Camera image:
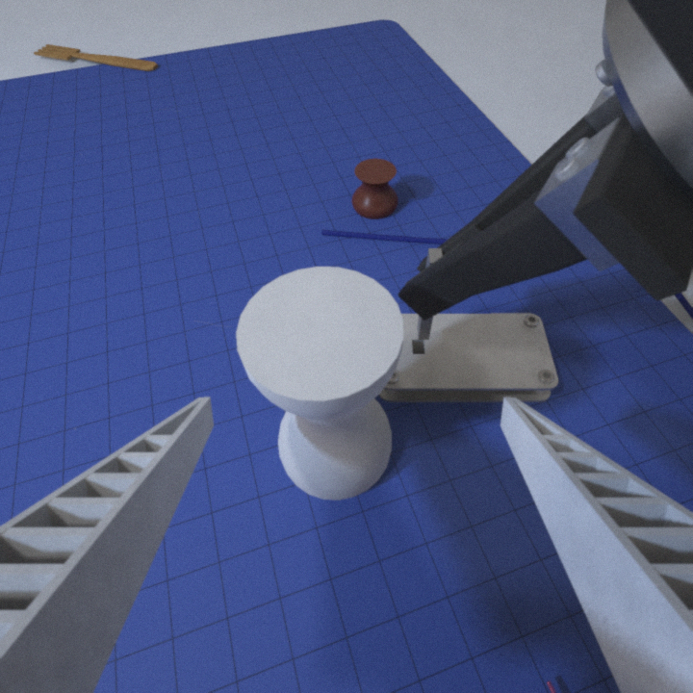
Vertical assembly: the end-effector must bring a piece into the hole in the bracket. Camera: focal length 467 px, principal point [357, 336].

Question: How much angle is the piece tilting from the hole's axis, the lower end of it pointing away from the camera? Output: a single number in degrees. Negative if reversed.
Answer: 0
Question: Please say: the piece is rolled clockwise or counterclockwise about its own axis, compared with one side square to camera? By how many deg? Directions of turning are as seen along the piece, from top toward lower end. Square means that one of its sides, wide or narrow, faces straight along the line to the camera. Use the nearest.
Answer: counterclockwise, 11°
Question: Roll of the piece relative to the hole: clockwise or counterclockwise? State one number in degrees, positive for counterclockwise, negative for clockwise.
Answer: 0
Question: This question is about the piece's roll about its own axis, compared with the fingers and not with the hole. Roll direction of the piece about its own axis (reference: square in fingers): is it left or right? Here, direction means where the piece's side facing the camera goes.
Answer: right
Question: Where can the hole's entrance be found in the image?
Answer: [418, 346]
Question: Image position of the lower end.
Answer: [423, 333]
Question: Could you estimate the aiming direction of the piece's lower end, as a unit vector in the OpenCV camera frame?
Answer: [0.02, 0.59, 0.81]
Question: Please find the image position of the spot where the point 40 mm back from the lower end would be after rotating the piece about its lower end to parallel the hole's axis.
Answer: [433, 271]
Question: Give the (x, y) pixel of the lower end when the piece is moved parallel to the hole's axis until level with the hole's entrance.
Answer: [420, 348]
